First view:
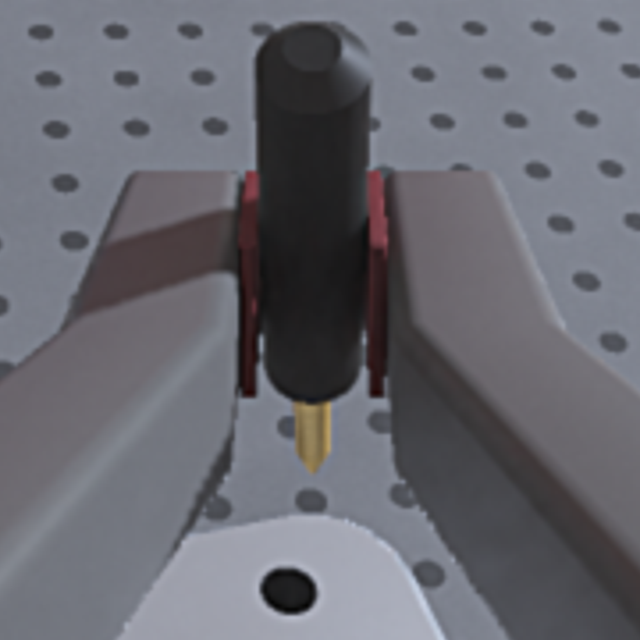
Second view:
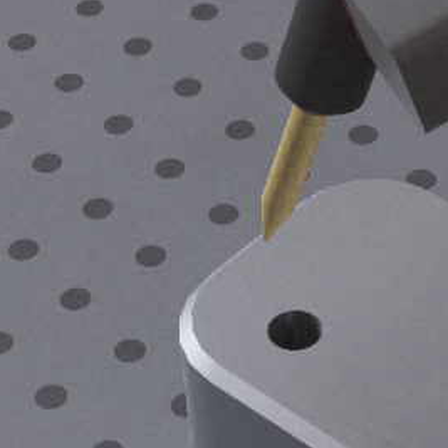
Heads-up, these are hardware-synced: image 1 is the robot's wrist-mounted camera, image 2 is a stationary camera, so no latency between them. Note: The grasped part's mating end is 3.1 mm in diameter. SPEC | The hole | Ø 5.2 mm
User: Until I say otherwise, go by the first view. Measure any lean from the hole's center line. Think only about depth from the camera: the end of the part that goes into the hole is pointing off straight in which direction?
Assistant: Away from the camera
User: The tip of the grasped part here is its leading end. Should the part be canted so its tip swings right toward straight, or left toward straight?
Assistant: Left
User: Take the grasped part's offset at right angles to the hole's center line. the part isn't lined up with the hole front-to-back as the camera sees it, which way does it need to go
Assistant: forward, toward the camera
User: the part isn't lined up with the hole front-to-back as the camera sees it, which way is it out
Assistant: back, away from the camera
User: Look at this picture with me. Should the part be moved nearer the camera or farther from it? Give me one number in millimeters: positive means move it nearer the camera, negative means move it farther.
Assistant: +2 mm
